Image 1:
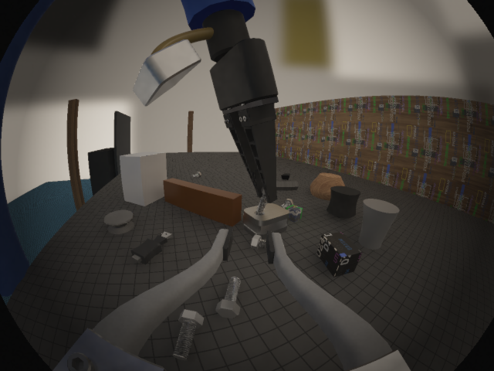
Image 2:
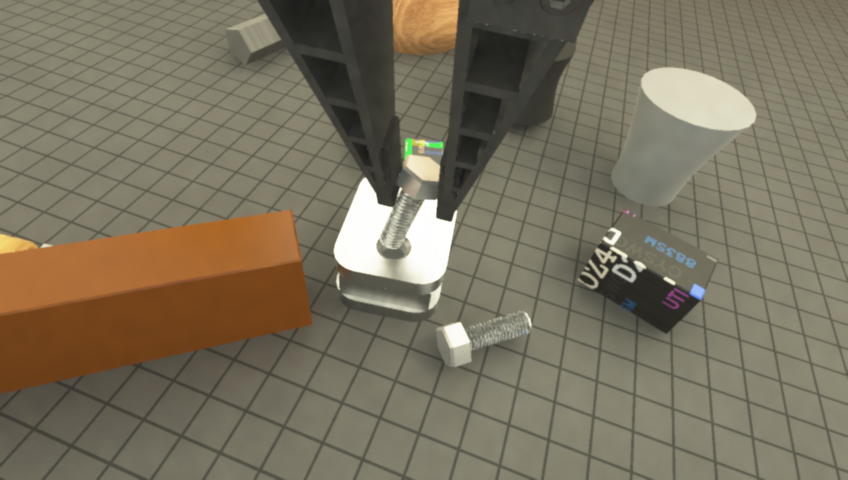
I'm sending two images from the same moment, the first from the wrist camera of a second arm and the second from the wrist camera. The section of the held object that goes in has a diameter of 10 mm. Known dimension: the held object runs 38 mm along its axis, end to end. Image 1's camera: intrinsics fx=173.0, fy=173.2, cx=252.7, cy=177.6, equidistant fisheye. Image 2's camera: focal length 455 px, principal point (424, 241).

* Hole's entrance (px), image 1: (259, 213)
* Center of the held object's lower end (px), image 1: (259, 211)
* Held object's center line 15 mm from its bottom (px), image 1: (263, 202)
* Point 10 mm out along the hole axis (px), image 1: (260, 206)
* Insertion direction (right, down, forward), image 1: [-0.05, 0.97, 0.23]
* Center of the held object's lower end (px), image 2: (390, 240)
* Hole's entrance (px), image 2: (393, 246)
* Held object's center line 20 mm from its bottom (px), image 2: (408, 204)
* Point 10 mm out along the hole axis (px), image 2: (395, 229)
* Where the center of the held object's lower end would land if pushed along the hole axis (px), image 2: (390, 242)
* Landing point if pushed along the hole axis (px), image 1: (259, 212)
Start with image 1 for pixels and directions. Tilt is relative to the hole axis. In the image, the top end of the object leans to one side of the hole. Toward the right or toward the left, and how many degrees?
Toward the right, 16°
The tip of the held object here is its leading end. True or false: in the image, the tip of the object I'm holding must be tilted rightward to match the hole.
True
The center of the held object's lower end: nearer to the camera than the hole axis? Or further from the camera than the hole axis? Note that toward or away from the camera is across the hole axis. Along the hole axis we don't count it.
Further
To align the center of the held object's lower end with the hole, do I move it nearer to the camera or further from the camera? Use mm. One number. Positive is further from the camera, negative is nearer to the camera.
-2.2
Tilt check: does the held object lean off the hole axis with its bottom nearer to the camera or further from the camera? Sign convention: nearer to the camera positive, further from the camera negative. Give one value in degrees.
-7
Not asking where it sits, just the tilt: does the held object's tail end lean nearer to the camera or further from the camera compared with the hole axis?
Nearer
